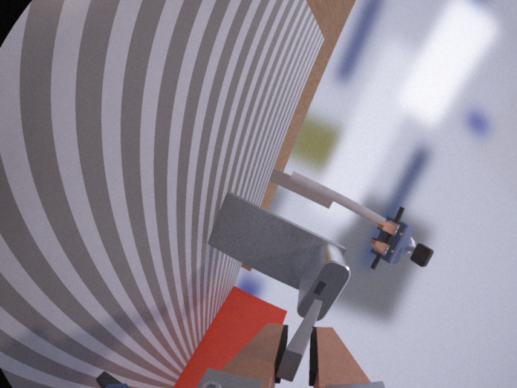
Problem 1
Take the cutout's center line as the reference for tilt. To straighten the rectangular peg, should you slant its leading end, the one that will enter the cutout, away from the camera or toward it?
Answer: toward
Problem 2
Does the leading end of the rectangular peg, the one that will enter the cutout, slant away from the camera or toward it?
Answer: away
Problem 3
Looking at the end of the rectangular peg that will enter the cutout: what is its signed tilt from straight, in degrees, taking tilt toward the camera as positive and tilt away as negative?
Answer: -19°
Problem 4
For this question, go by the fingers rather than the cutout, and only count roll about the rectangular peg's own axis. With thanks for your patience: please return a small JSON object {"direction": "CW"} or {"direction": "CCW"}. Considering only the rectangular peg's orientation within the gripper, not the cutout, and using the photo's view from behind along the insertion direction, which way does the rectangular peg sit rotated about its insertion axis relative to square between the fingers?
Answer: {"direction": "CW"}
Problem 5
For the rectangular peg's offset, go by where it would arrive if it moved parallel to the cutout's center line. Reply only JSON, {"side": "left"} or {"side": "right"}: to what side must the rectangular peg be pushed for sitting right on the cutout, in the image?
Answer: {"side": "right"}
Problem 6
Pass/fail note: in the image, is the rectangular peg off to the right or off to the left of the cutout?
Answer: Off to the left
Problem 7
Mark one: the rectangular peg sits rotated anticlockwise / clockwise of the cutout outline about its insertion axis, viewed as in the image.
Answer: anticlockwise
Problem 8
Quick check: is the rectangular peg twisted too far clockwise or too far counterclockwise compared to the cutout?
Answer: counterclockwise
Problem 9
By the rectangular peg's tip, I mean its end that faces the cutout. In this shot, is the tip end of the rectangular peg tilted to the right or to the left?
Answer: It's tilted to the right.
